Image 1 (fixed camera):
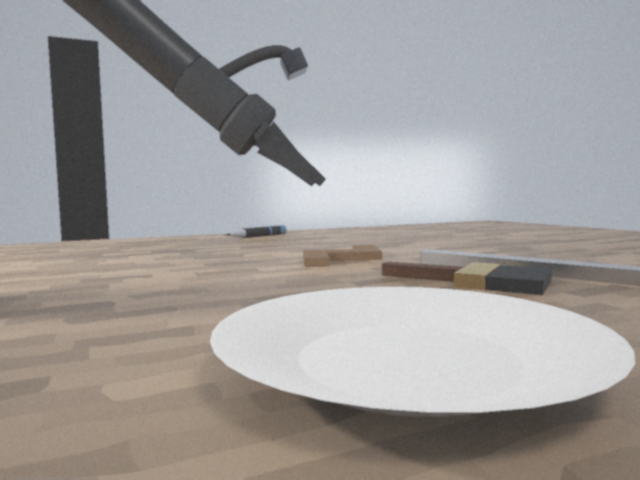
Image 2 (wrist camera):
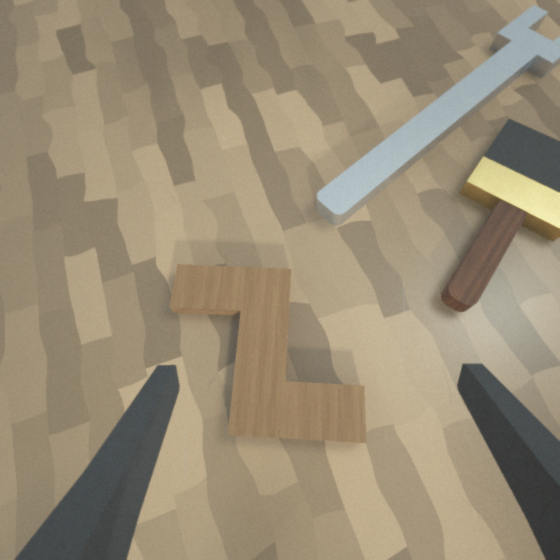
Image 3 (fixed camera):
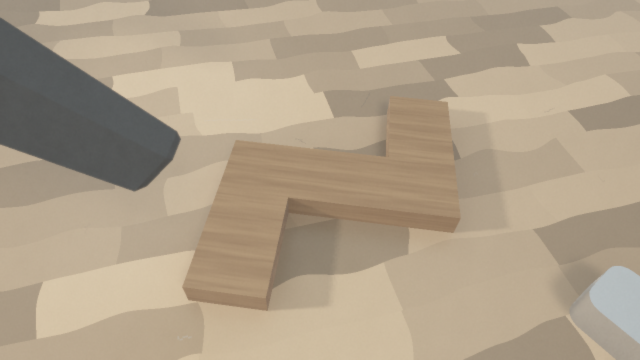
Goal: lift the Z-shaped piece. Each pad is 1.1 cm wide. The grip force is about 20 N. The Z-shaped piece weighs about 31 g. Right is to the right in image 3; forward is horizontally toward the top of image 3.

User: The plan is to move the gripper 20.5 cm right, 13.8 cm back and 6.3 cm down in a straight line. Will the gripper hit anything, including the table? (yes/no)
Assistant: no
